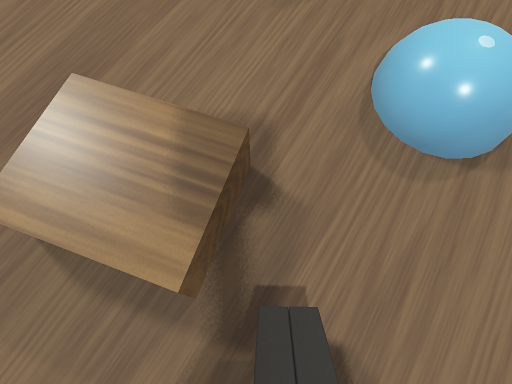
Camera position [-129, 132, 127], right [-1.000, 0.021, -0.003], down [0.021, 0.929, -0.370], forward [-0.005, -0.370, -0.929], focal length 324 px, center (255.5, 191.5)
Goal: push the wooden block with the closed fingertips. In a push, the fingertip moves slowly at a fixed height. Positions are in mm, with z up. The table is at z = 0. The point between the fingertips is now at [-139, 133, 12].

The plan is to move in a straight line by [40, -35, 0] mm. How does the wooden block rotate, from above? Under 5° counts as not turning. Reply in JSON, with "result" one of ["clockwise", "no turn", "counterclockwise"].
{"result": "no turn"}

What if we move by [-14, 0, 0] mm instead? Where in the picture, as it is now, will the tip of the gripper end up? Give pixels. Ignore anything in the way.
[330, 322]

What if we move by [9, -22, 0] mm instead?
[257, 257]

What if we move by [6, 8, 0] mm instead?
[270, 349]

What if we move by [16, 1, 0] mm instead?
[238, 328]

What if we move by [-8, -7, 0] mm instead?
[308, 299]
